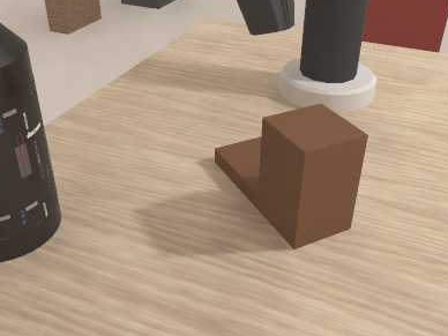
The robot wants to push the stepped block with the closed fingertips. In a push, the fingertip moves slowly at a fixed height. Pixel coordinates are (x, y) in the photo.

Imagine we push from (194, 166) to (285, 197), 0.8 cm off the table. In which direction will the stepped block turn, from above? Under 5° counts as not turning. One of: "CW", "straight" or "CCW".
CW
